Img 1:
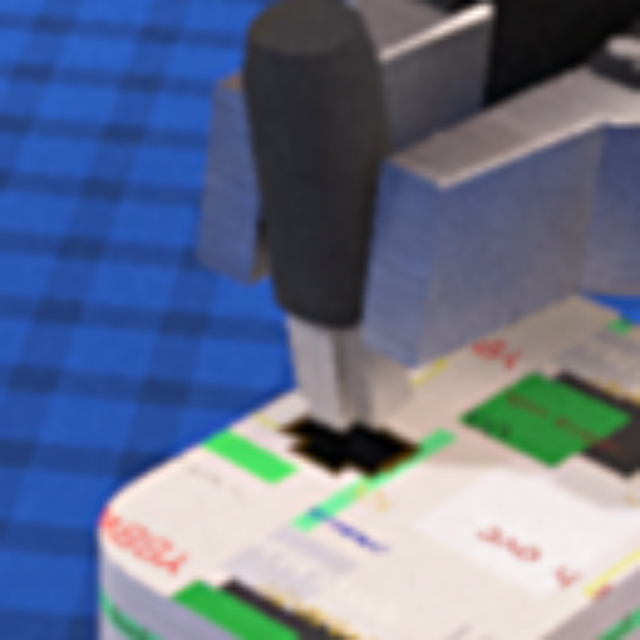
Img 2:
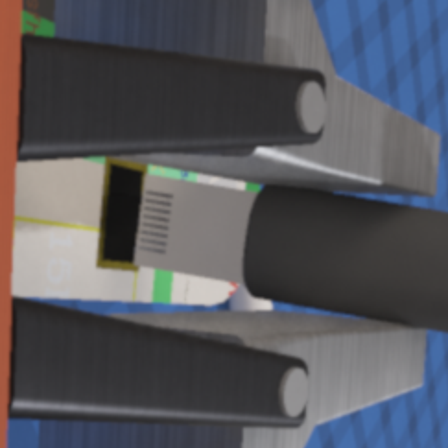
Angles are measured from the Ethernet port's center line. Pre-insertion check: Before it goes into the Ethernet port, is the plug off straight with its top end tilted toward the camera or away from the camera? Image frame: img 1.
Its top end is tilted 5° toward the camera.
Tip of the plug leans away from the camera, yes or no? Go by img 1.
Yes
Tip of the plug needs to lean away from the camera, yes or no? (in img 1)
No
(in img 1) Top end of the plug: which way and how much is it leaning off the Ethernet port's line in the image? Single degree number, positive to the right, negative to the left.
-9°
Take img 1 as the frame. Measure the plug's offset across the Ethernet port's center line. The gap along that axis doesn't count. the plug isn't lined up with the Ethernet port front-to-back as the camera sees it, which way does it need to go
forward, toward the camera
